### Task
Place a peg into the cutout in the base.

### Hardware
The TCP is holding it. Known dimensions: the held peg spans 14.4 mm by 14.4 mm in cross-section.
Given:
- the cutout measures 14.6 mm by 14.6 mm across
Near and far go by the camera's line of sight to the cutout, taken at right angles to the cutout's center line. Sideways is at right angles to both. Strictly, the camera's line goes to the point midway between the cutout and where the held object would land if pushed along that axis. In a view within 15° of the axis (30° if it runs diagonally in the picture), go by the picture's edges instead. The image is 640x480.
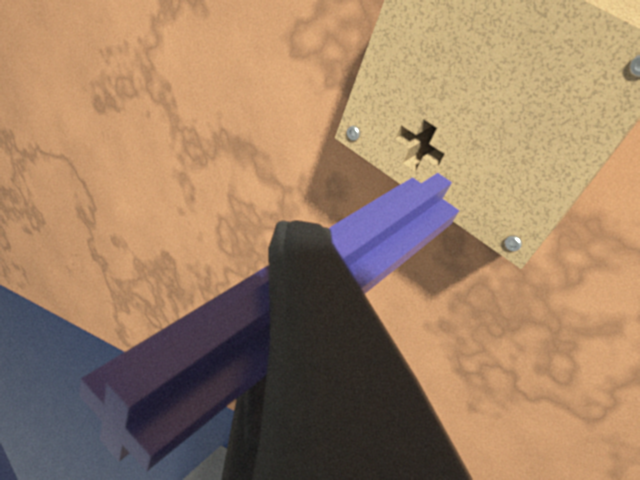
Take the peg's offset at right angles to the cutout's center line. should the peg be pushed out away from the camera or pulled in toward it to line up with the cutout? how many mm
pushed out away from the camera, 3.5 mm

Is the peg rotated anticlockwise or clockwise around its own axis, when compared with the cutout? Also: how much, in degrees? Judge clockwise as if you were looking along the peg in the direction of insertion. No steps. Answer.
1° clockwise

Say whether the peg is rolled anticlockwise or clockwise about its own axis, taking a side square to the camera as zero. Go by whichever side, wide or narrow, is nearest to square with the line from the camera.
Anticlockwise

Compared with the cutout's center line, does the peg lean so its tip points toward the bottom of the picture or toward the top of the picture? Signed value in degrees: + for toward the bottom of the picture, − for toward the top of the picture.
1

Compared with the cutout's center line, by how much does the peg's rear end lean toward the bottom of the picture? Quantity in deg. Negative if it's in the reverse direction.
-1

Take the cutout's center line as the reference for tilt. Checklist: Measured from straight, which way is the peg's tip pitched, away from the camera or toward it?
The tip is pitched 2° away from the camera.

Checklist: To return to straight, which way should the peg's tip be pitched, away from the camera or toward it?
The tip should be pitched 2° toward the camera.

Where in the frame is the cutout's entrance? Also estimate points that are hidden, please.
(419, 146)

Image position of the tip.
(431, 200)

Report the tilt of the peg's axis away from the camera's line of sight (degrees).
33

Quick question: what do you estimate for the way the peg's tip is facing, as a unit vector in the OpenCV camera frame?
[0.60, -0.37, 0.71]

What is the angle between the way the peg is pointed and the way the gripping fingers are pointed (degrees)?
45

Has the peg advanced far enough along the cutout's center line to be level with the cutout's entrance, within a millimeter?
No

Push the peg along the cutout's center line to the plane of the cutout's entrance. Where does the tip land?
(456, 181)
